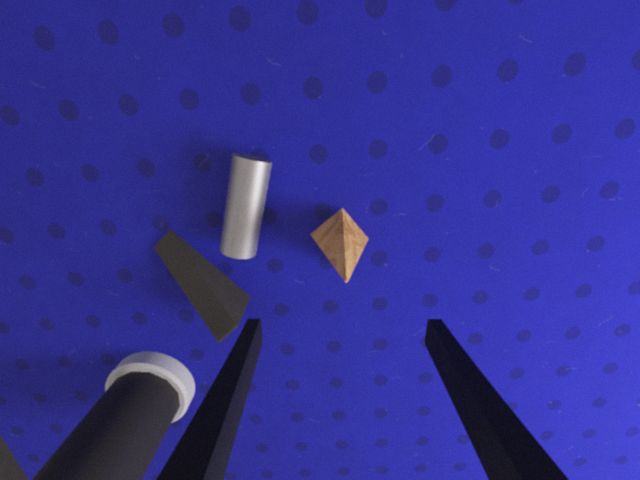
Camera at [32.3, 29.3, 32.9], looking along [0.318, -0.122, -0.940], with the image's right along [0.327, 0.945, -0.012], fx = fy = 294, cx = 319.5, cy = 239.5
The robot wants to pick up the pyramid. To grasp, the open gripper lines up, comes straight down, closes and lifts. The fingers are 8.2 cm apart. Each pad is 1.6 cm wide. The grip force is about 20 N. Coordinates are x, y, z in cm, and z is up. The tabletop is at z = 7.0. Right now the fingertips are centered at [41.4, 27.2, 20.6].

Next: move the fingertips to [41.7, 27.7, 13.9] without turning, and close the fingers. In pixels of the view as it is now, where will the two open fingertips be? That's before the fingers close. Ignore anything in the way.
[287, 273] and [402, 273]

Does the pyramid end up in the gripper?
Yes
